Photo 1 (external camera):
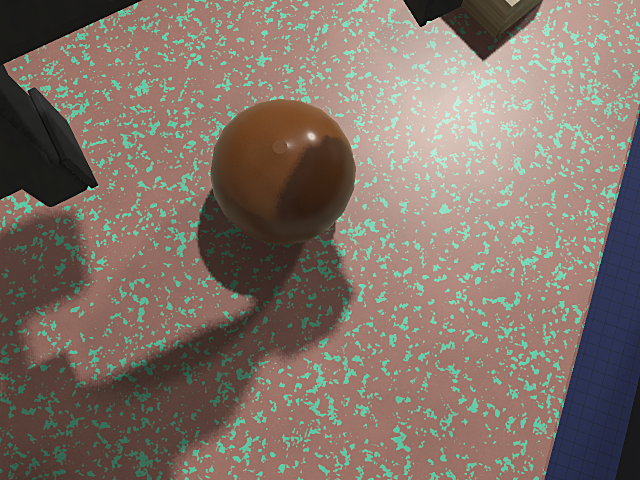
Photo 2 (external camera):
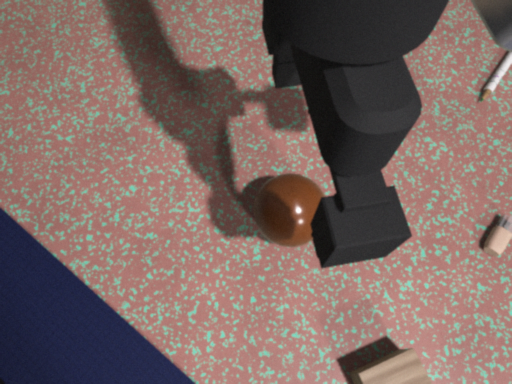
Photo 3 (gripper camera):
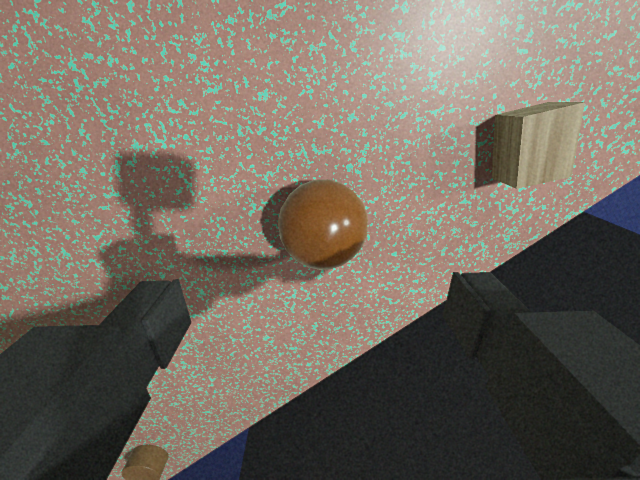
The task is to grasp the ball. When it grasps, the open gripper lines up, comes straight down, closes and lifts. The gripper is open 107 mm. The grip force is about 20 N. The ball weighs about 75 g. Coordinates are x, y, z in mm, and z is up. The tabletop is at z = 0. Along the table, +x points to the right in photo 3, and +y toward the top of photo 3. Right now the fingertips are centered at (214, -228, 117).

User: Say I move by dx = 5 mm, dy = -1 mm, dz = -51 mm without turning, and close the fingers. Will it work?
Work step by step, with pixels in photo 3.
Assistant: Open fingertips: (232, 245) and (417, 241)
Their height above the table: 66 mm
Way in: clear.
Between the pads: nothing. They close 4 mm short of it.
Answer: No

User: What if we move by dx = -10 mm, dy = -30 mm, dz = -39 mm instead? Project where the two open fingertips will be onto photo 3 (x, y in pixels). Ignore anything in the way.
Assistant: (208, 299) and (391, 294)

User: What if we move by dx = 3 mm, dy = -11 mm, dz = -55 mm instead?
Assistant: (232, 256) and (409, 251)

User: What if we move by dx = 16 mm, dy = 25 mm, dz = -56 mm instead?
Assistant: (247, 197) and (440, 193)

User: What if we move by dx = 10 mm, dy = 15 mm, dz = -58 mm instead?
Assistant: (239, 215) and (424, 210)
